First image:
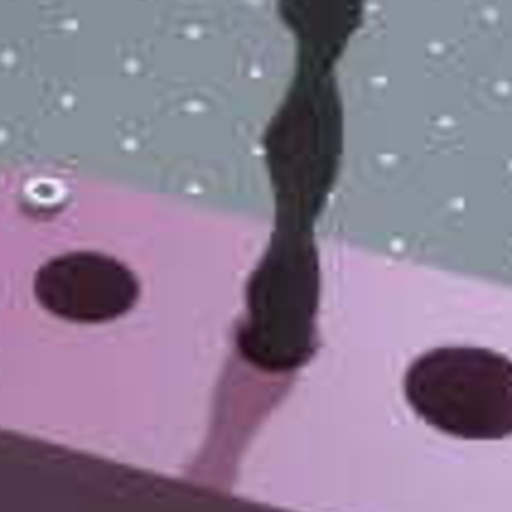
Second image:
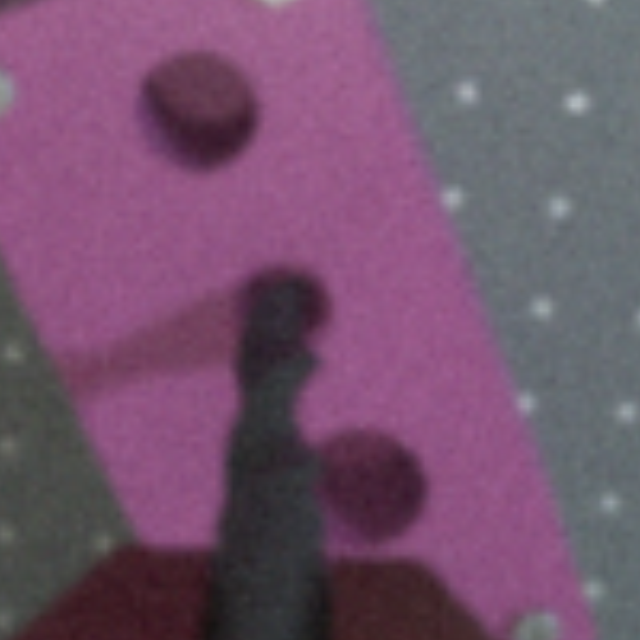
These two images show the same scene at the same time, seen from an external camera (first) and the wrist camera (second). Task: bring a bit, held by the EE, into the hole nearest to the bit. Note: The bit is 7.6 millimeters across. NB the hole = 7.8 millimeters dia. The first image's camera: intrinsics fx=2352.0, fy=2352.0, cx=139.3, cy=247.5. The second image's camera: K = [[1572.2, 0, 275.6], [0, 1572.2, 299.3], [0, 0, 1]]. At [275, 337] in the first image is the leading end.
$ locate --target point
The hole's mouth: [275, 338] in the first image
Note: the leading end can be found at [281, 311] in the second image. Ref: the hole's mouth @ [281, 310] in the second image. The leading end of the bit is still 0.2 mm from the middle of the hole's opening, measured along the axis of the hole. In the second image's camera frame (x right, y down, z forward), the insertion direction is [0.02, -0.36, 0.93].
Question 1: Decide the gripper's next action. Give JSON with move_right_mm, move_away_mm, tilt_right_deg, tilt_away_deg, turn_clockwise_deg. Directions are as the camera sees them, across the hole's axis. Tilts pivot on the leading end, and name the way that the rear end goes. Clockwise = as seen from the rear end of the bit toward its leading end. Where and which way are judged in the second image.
{"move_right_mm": 0.0, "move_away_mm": 0.0, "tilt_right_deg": 0, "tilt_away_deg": 0, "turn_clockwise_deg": 0}
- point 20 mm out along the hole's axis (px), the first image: [296, 185]
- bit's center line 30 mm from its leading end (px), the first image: [308, 100]
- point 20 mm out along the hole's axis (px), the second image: [277, 403]
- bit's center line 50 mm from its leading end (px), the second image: [267, 609]
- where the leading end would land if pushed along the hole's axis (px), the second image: [281, 310]
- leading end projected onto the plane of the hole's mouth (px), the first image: [275, 338]
